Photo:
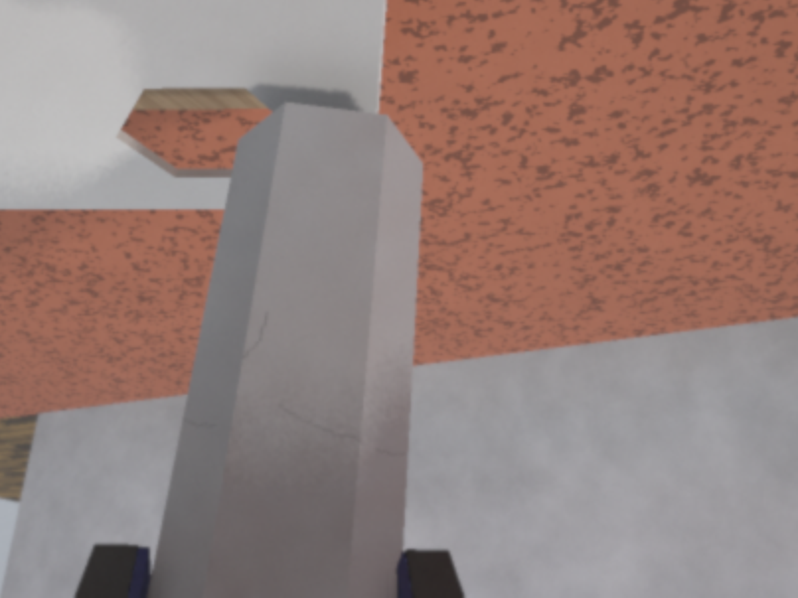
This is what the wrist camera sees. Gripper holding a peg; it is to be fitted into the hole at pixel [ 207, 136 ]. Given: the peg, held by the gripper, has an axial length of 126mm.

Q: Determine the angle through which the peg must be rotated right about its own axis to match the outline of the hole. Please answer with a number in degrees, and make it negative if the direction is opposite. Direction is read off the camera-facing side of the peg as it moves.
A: -5

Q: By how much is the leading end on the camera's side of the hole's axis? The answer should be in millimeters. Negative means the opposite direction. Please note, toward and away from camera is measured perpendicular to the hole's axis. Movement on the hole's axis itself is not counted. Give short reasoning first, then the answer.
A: Leading end at (330, 151), hole at (207, 136)
Gap along the axis ≈ 7.0 mm
Pushed straight in, it lands at (330, 118)
Its miss has a component of 25.8 px closer to the camera
Scale that way ≈ 3.11 px/mm
Offset = 25.8 / 3.11 = 8.3 mm
Answer: 8.3

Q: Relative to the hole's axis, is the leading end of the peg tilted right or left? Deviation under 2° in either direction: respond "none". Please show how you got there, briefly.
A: Leading end at (330, 151)
50 mm back along its center line: (290, 466)
If it were straight, that would be at (329, 466)
The difference has a component of 36.8 px left
At about 7.36 px/mm, that's 36.8 / 7.36 = 5.0 mm
Its tail end leans asin(5.0 / 50) = 6° that way, so its leading end points right
Answer: right

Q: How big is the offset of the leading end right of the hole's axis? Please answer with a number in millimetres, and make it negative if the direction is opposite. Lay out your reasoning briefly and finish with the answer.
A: Leading end at (330, 151), hole at (207, 136)
Gap along the axis ≈ 7.0 mm
Pushed straight in, it lands at (330, 118)
Its miss has a component of 121.8 px right
Scale that way ≈ 5.54 px/mm
Offset = 121.8 / 5.54 = 22.0 mm
Answer: 22.0

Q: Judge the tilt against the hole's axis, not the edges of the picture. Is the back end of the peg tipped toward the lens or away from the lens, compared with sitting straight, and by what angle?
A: Away from the lens, 3°
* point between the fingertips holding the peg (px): (271, 573)
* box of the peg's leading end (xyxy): [243, 103, 419, 191]
